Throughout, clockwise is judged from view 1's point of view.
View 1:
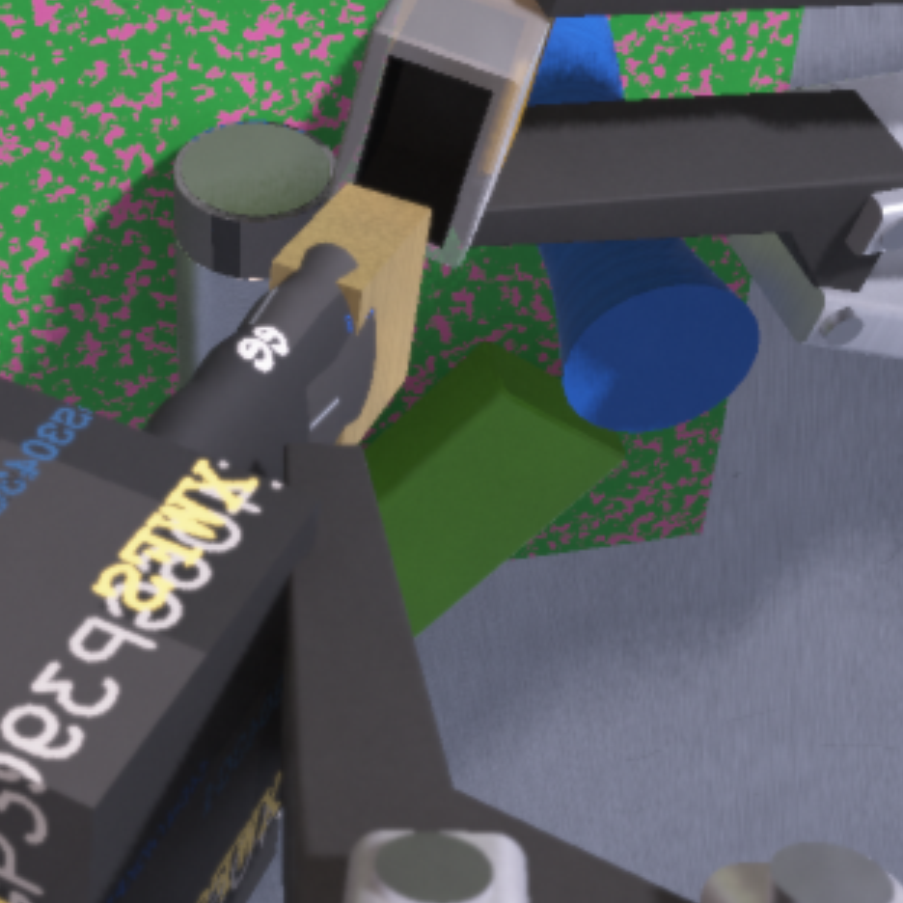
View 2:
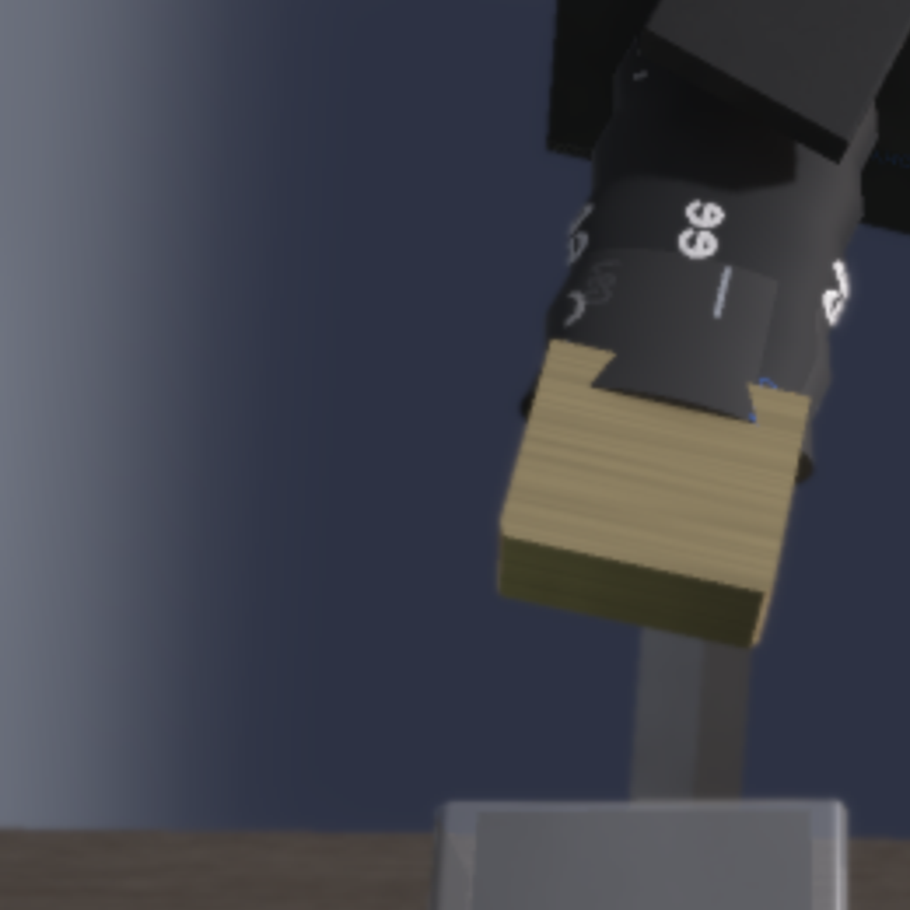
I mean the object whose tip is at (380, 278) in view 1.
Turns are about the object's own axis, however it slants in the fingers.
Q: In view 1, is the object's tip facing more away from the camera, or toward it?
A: away

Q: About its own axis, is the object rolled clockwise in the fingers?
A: yes
